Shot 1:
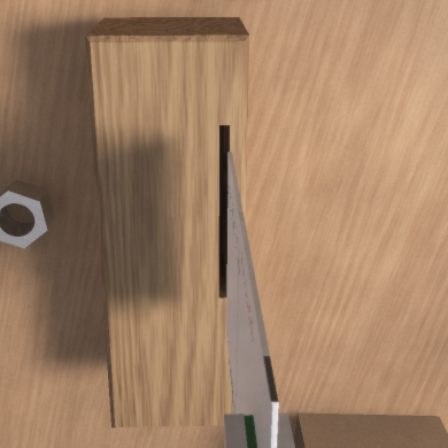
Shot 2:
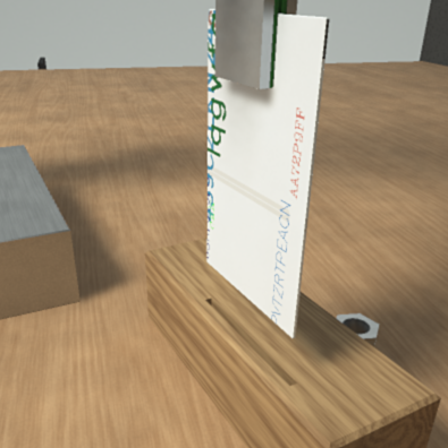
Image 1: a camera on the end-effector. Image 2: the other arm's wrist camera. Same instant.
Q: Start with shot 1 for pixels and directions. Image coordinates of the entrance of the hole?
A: (224, 215)
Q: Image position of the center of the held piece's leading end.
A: (228, 246)
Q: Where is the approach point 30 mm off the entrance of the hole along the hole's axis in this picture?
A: (230, 270)
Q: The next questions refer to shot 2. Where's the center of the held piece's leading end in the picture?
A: (245, 295)
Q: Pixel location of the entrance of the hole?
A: (245, 336)
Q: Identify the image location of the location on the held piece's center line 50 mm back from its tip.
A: (252, 150)
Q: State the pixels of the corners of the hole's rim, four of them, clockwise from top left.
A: (205, 299), (211, 297), (297, 383), (289, 386)
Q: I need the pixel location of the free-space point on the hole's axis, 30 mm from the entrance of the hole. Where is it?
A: (249, 261)
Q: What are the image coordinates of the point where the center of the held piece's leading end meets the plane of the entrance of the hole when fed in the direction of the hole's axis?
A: (243, 336)
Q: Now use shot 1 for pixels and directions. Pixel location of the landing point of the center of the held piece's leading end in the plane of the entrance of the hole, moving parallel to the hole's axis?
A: (225, 217)
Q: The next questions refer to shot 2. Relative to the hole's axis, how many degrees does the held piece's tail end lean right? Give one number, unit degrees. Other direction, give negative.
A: 0
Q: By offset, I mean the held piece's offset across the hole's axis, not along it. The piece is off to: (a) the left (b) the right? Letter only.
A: a
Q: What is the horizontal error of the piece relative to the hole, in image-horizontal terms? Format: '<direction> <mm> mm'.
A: left 0.7 mm
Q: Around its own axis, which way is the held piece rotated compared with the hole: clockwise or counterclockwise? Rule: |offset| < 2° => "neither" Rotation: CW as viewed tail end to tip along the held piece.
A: neither
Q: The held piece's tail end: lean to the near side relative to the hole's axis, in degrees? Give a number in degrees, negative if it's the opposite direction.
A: 0
